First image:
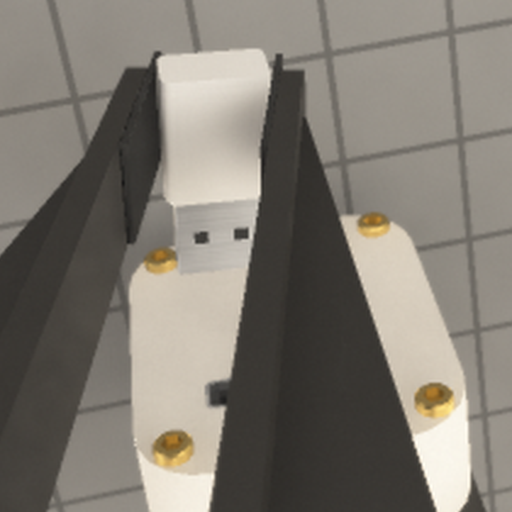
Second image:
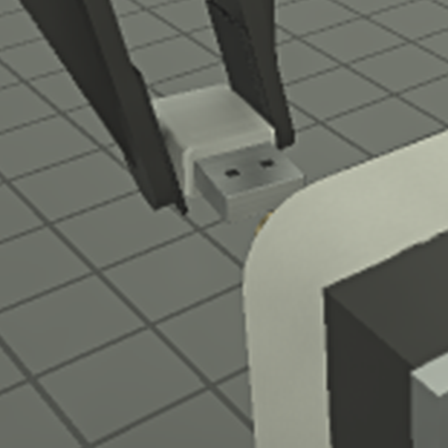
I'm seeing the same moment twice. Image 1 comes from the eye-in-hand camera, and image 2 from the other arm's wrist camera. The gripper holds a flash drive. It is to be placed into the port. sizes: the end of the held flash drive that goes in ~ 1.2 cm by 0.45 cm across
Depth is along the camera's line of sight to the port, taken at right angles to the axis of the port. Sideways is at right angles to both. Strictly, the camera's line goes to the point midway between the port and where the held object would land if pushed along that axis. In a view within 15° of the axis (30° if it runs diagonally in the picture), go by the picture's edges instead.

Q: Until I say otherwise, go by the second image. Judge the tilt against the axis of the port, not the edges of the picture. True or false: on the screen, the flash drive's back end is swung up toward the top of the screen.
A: True
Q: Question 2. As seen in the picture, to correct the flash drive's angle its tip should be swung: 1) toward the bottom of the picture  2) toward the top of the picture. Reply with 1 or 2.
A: 2
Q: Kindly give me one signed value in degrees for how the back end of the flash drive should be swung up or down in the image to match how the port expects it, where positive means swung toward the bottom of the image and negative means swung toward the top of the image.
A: +5°
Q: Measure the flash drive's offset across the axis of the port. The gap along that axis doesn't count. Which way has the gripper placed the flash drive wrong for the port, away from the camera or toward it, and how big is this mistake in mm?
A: Toward the camera, 0.9 mm.
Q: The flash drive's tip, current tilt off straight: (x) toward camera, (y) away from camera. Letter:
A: x
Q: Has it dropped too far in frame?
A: Yes
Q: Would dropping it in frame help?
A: No
